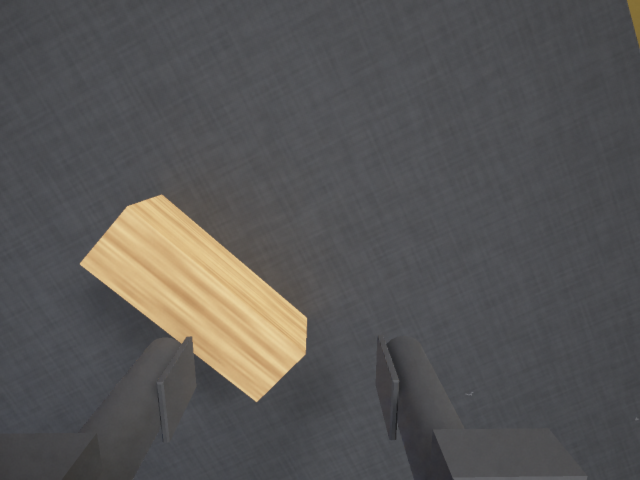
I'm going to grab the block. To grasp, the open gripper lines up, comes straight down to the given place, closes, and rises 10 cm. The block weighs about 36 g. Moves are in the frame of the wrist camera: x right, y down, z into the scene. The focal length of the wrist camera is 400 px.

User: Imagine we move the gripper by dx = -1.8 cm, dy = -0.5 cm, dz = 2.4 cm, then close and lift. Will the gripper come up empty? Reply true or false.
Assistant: false

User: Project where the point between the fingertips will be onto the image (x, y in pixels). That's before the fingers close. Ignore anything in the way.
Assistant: [244, 329]
